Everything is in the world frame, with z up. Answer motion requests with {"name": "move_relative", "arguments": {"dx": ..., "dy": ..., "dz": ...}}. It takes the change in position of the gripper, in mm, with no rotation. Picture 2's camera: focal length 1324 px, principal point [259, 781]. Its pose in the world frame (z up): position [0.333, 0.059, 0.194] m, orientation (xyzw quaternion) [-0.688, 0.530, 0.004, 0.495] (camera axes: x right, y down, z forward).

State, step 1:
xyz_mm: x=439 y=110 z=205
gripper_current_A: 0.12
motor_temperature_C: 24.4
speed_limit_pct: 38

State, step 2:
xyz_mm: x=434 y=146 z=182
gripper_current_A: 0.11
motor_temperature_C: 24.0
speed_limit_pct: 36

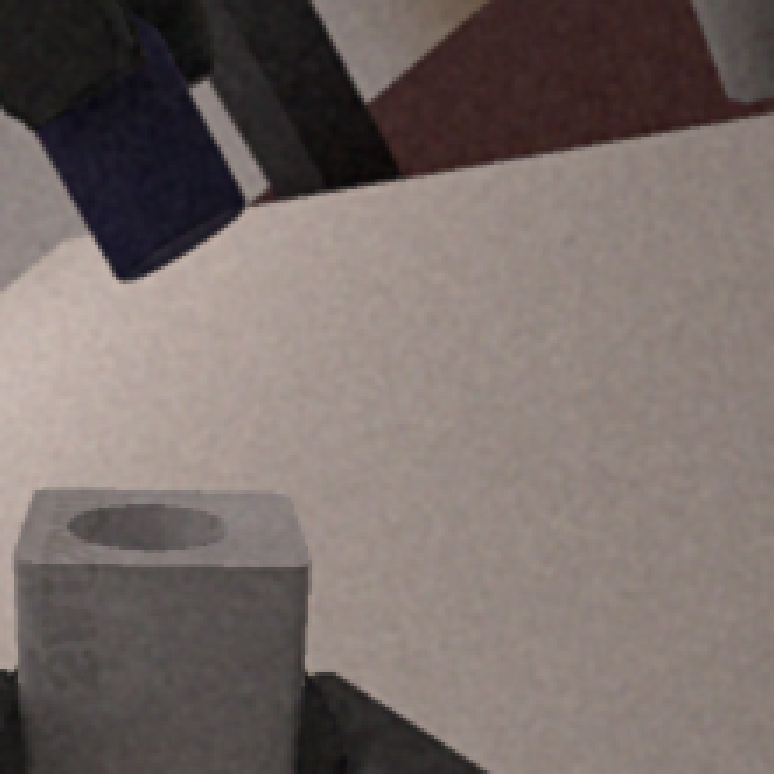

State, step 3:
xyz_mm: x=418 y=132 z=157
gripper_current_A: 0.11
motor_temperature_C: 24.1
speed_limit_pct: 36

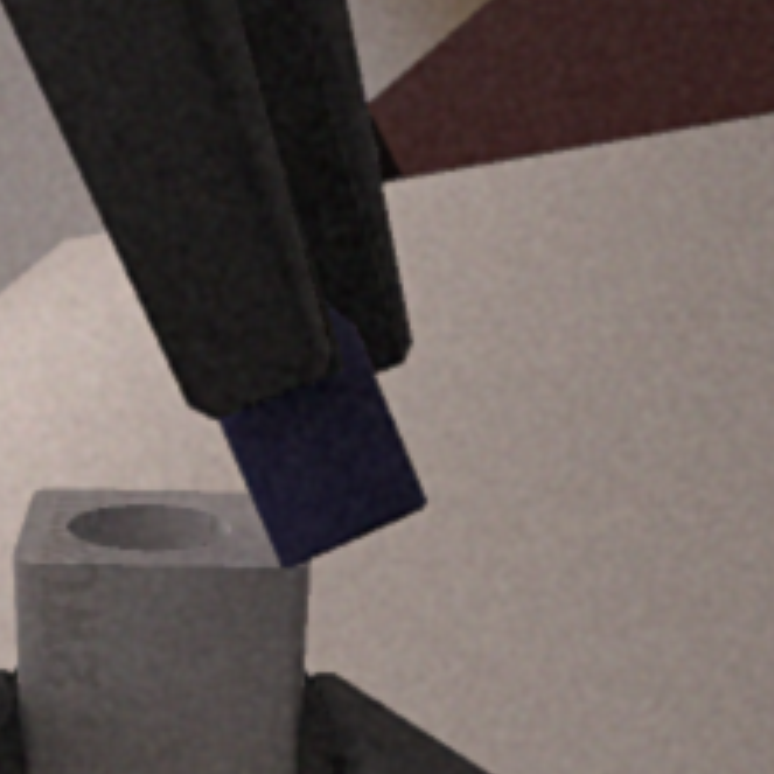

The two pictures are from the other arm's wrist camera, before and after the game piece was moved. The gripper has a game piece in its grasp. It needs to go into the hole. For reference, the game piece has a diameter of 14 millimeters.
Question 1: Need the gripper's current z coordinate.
157

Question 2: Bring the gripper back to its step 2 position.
{"name": "move_relative", "arguments": {"dx": 16, "dy": 14, "dz": 25}}

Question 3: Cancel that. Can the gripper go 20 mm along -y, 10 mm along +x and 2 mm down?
{"name": "move_relative", "arguments": {"dx": 10, "dy": -20, "dz": -2}}
